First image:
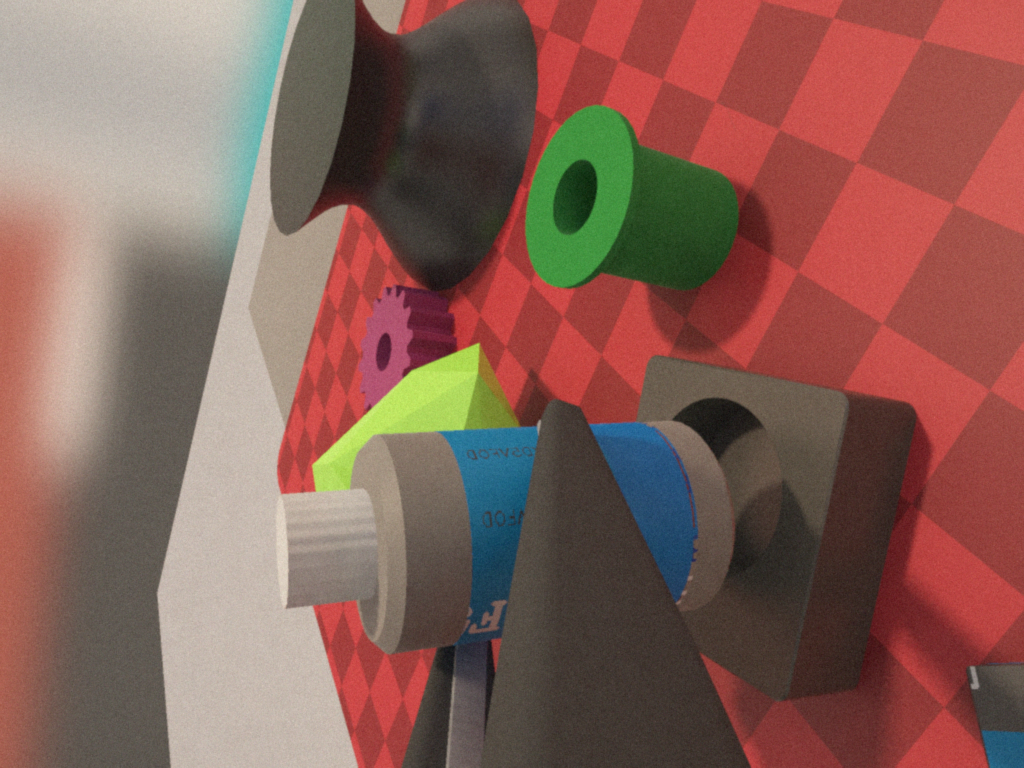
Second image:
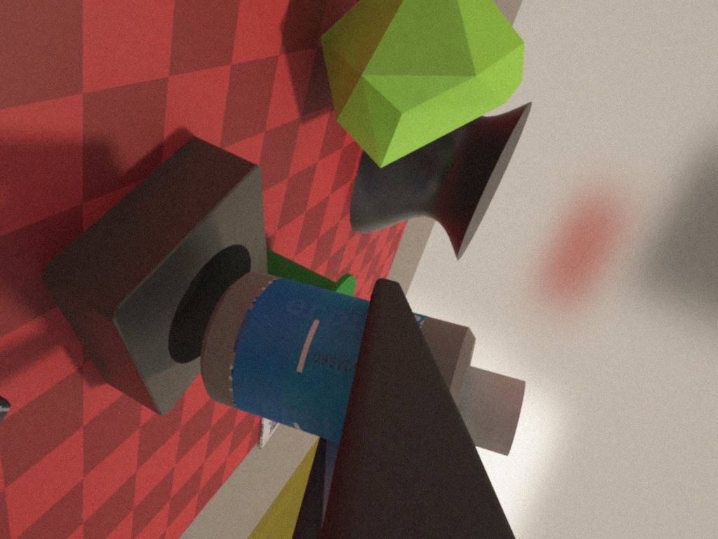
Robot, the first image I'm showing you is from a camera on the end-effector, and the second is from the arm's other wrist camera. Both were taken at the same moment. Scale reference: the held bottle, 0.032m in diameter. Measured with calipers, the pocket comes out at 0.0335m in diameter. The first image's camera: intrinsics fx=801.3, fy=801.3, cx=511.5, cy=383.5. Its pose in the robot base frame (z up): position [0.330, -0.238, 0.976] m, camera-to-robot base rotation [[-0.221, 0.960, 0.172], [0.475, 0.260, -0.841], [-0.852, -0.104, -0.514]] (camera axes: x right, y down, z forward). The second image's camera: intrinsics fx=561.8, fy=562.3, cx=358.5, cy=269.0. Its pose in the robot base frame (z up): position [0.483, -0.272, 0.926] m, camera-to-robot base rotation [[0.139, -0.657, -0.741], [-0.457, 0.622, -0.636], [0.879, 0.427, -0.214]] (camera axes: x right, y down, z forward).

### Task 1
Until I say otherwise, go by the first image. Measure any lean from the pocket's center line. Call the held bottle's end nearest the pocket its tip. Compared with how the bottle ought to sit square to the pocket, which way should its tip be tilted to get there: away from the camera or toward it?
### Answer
Away from the camera
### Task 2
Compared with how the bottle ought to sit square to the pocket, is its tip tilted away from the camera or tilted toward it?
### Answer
Toward it
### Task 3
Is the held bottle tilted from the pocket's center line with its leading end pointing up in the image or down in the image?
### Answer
Up
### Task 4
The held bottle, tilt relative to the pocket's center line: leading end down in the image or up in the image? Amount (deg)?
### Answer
Up, 6.2°
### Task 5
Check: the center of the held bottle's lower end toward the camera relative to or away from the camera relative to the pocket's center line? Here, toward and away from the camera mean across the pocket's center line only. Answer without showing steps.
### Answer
Toward
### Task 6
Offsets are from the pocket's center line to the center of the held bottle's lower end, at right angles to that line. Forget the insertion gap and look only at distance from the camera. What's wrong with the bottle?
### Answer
Too close to the camera.
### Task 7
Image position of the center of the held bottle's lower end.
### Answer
(684, 512)
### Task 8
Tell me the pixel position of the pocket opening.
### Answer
(709, 487)
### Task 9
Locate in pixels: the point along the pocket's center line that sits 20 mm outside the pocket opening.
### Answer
(625, 482)
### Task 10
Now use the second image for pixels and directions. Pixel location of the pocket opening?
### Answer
(212, 304)
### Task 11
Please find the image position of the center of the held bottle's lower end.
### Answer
(233, 334)
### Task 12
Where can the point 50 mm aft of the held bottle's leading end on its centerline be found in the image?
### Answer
(436, 394)
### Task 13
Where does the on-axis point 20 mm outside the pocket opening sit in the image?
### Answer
(279, 339)
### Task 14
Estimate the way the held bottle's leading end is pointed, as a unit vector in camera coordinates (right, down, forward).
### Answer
[-0.94, -0.23, 0.25]
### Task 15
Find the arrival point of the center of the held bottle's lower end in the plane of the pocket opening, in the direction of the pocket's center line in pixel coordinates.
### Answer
(196, 313)
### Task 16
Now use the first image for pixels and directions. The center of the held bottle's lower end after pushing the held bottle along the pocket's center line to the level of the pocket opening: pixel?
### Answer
(728, 514)
